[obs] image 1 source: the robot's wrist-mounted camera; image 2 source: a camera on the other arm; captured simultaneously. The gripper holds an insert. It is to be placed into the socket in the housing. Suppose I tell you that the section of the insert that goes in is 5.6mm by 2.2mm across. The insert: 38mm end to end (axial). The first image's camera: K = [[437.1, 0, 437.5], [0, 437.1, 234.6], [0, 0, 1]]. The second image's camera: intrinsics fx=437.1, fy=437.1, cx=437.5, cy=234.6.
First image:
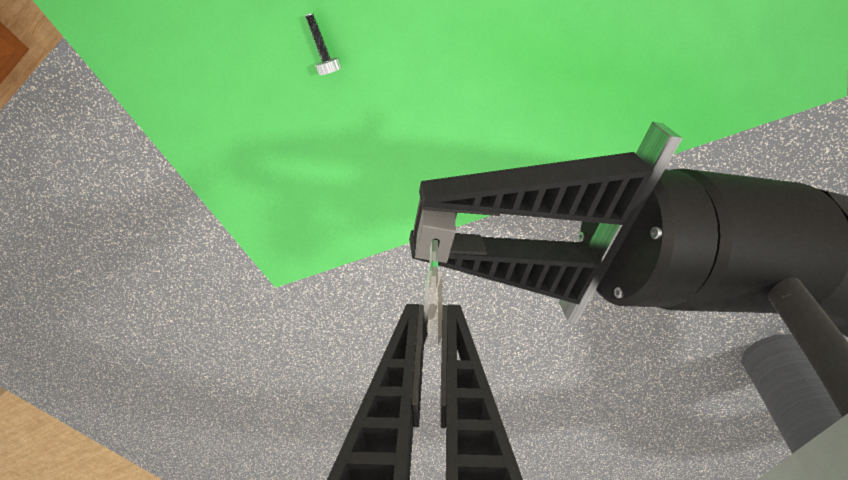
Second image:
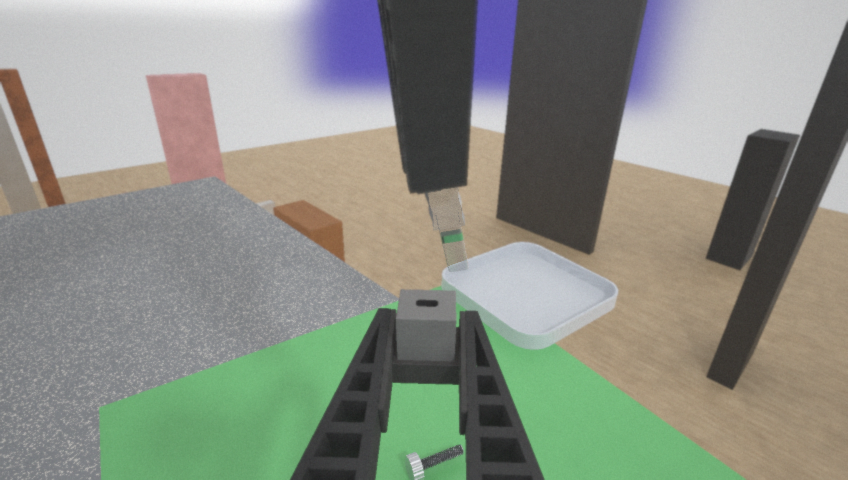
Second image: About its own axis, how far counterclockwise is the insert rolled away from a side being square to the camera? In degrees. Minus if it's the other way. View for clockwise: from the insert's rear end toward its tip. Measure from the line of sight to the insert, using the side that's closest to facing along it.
-5
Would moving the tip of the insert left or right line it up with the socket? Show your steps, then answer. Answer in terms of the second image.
Tip at x=458, y=268, socket at x=427, y=303
Gap along the axis ≈ 10.8 mm
Pushed straight in, it lands at x=457, y=299
Its miss has a component of 29.9 px right
Scale that way ≈ 3.54 px/mm
Offset = 29.9 / 3.54 = 8.4 mm
Final answer: Left
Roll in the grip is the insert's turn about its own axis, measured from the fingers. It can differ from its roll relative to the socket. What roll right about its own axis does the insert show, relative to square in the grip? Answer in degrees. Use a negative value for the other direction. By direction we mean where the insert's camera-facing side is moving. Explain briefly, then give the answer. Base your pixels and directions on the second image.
Across its tip, its midline runs from x=448, y=270 to x=468, y=267
Square in the fingers, that would run from x=448, y=271 to x=468, y=265
So it's rolled about 11° left
Final answer: -11
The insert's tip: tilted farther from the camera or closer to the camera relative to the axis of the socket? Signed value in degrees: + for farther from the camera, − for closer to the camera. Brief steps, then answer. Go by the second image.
Tip at x=458, y=268
20 mm back along its center line: x=445, y=205
If it were straight, that would be at x=461, y=202
The difference has a component of 1.8 px closer to the camera
At about 1.82 px/mm, that's 1.8 / 1.82 = 1.0 mm
Its rear end leans asin(1.0 / 20) = 3° that way, so its tip points farther from the camera
Final answer: 3
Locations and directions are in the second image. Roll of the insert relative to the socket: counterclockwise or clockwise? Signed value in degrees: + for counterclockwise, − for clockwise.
1
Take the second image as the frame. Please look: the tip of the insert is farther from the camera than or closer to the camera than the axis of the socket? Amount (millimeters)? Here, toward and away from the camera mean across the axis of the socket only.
Farther, 1.9 mm
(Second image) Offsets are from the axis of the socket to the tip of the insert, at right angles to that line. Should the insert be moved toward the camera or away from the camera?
toward the camera
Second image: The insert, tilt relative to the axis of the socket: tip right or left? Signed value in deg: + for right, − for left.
12
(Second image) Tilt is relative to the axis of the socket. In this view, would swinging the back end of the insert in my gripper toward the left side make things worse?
Yes
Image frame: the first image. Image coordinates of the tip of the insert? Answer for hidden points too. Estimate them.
x=434, y=244
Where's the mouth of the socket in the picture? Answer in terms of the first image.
x=435, y=245
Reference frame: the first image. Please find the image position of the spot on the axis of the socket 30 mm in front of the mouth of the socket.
x=433, y=300
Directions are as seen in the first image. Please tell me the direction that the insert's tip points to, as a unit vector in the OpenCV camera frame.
[0.00, -0.75, 0.66]
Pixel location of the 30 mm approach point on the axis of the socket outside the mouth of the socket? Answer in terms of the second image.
x=427, y=208
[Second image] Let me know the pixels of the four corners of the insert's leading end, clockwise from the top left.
x=448, y=267, x=468, y=264, x=469, y=269, x=448, y=272
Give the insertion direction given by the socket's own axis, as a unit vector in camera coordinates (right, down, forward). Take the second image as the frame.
[-0.02, 0.86, 0.51]
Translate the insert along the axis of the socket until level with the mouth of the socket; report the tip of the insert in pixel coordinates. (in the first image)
x=434, y=226
